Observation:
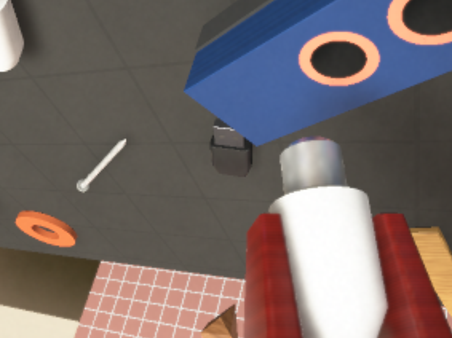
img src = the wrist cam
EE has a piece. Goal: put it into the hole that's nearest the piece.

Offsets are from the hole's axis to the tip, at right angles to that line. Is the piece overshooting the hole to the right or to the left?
left
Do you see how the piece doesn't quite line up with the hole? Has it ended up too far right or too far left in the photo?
It's ended up too far left.
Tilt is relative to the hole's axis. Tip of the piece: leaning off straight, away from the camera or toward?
Toward
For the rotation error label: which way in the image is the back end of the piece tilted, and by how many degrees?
Right, 16°
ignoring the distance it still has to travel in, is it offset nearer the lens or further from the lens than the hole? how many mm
nearer the lens, 2.1 mm
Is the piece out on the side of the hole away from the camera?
No
